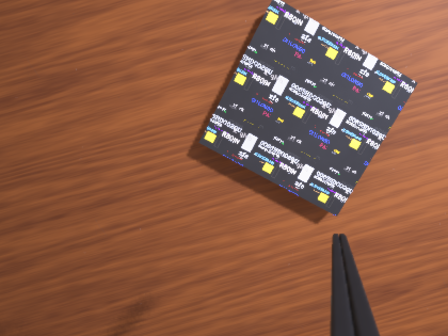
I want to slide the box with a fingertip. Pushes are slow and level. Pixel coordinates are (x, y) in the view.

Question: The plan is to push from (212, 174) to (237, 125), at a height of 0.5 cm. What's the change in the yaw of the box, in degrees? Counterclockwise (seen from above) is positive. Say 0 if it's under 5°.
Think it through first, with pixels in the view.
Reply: In the view, it goes mostly up.
The center of mass is at (307, 112).
The push's line passes left of the center of mass.
Pushing up, left of the center of mass, turns it clockwise.
Answer: -10
